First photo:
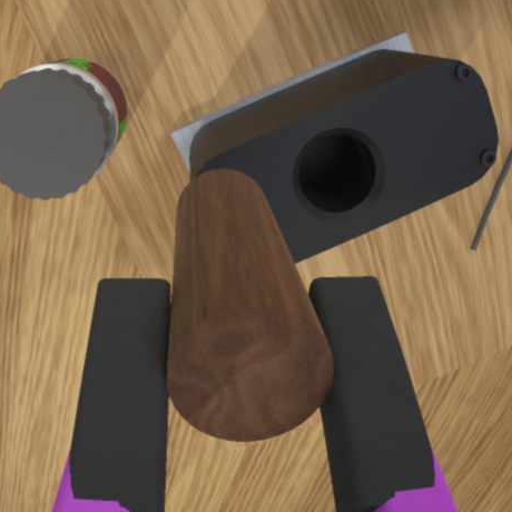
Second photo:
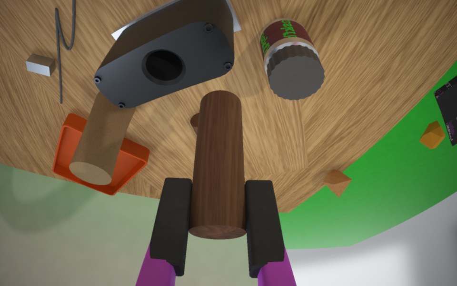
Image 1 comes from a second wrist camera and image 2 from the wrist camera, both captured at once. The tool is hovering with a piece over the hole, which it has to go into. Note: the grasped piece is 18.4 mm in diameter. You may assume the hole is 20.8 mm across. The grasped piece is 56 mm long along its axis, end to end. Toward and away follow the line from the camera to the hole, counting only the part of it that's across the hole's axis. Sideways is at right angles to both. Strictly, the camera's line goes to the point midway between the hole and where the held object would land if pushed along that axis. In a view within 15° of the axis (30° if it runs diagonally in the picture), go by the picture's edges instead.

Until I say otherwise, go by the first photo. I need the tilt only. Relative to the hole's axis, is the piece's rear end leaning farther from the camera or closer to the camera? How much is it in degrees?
0°
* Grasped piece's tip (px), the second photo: x=220, y=105
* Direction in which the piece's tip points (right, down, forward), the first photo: [0.05, -0.33, 0.94]
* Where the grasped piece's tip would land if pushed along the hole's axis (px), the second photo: x=222, y=68
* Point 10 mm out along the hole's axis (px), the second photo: x=159, y=79
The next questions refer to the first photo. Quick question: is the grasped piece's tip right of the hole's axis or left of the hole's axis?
Left
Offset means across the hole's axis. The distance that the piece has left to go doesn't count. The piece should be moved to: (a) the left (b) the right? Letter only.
b
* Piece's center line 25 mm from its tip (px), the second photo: x=219, y=152
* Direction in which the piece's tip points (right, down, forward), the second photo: [0.00, -0.81, 0.59]
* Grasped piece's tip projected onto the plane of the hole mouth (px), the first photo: x=215, y=176
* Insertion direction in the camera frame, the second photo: [0.00, -0.81, 0.59]
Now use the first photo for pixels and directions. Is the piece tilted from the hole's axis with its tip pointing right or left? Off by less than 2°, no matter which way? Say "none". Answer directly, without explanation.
none
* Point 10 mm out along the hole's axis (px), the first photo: x=350, y=186
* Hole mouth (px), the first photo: x=340, y=176
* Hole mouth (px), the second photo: x=163, y=68
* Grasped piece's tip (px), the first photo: x=222, y=213
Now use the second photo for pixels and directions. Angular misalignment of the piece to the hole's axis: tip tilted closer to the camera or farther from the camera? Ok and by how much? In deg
0°
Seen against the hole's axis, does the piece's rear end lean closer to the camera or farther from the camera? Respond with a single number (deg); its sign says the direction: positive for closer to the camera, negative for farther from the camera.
0
